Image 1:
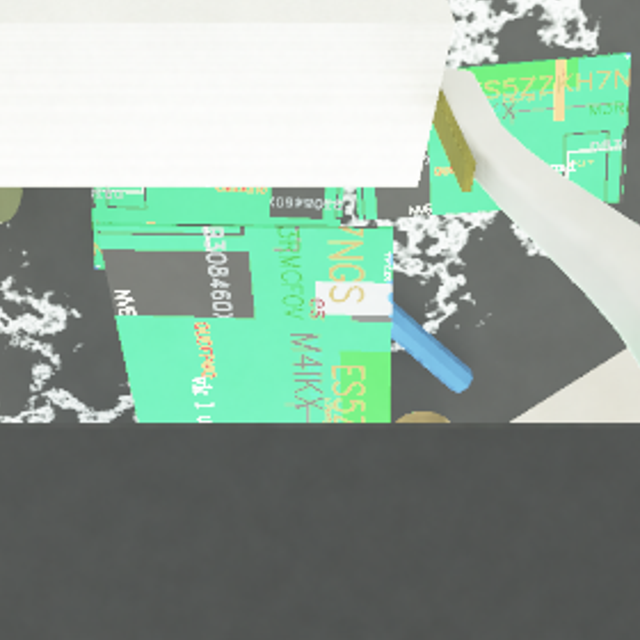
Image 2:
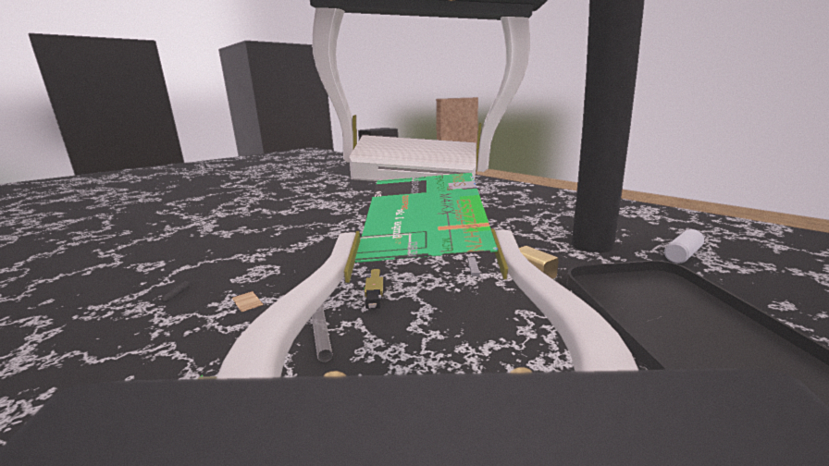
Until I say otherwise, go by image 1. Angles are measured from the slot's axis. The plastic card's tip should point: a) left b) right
b
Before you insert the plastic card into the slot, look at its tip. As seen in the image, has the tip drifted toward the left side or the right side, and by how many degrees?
The left side, 6.3 degrees
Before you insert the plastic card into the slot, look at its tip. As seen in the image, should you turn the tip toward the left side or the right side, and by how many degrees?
The right side, 6.3 degrees
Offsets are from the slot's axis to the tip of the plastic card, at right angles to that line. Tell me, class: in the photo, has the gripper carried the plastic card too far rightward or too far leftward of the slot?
It has carried it too far rightward.
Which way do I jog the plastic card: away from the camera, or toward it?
away
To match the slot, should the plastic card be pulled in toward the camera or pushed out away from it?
Pushed out
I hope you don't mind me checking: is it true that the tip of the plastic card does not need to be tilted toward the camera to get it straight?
No
